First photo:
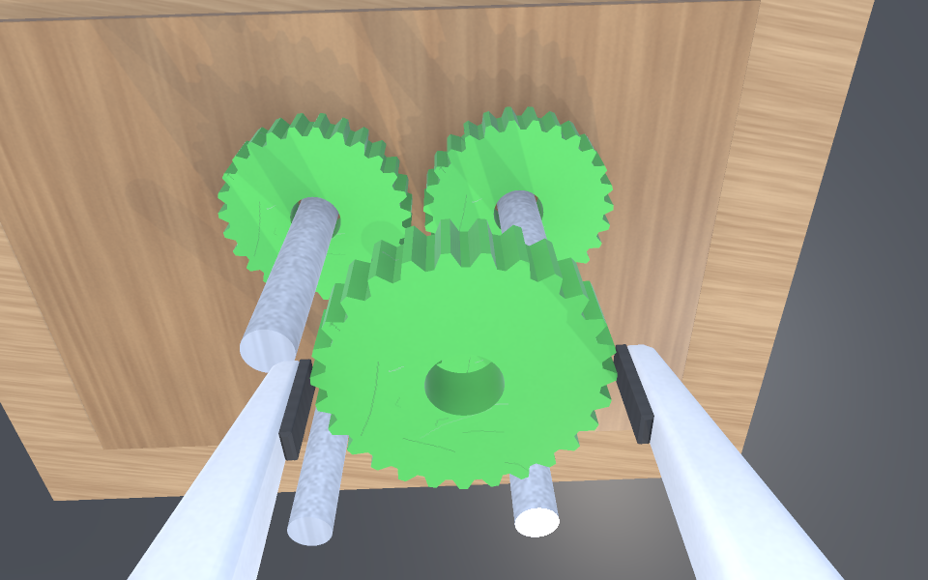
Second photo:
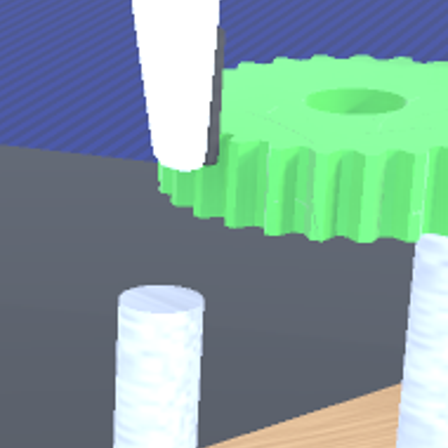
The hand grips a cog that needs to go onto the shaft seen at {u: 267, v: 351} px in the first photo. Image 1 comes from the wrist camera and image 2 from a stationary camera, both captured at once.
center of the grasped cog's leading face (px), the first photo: (462, 344)
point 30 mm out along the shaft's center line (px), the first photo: (218, 487)
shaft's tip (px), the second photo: (161, 299)
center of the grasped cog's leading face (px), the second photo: (348, 183)
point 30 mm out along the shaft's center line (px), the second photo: (172, 41)
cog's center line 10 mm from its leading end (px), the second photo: (355, 103)
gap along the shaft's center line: 6.0 mm
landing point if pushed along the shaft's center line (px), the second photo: (344, 229)
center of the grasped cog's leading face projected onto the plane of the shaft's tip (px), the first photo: (461, 323)
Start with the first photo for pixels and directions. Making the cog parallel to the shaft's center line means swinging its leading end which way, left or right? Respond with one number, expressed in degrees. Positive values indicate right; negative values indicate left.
0
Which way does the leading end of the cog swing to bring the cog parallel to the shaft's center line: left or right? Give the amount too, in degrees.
0 deg
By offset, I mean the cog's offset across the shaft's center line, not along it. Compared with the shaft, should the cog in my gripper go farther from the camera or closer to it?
It should go farther from the camera.
